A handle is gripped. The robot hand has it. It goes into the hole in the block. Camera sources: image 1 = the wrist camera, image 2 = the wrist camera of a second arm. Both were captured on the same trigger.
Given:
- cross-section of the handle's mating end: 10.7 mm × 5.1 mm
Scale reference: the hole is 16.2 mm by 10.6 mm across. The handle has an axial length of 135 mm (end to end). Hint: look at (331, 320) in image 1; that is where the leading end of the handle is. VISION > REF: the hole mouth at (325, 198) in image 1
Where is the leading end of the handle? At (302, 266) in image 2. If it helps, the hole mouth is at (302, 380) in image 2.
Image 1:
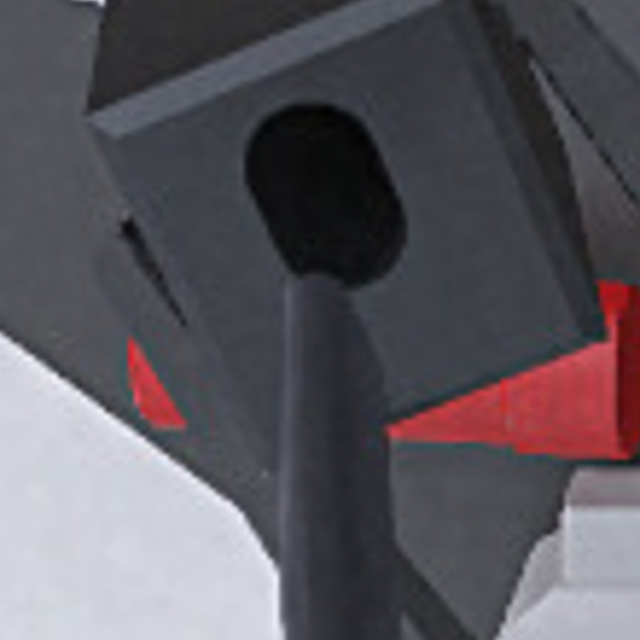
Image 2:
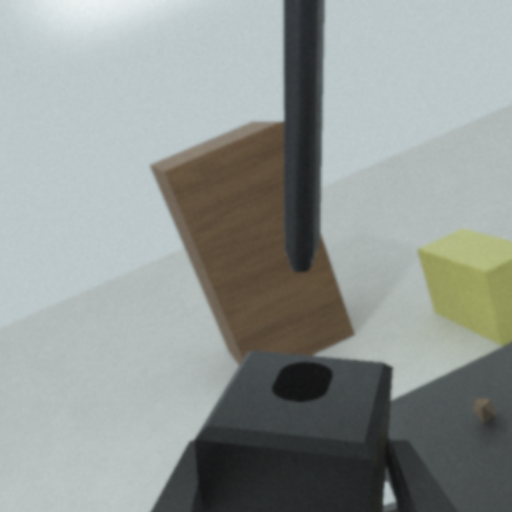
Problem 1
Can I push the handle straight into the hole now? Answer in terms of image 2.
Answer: Yes. It's lined up and straight, so slide it straight in.
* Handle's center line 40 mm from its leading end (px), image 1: (341, 585)
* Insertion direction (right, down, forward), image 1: [-0.02, -0.53, 0.85]
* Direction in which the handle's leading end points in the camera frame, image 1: [-0.02, -0.52, 0.85]
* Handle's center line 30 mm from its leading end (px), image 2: (304, 77)
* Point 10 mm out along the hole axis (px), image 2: (303, 332)
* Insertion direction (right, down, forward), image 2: [0.02, 0.86, 0.51]
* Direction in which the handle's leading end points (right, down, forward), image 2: [0.01, 0.86, 0.50]
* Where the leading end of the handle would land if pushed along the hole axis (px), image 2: (302, 381)
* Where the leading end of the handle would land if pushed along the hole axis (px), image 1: (327, 201)
